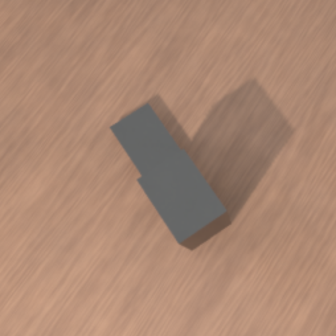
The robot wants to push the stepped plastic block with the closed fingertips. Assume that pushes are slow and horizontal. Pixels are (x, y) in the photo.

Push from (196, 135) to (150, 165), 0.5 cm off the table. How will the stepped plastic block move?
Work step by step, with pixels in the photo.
In the photo, it goes mostly left.
The center of mass is at (181, 193). Projected to the push's height, it's at (186, 199).
The push's line passes above the center of mass.
Pushing left, above the center of mass, turns it counterclockwise.
Answer: It slides, and turns counterclockwise by about 30° (seen from above).
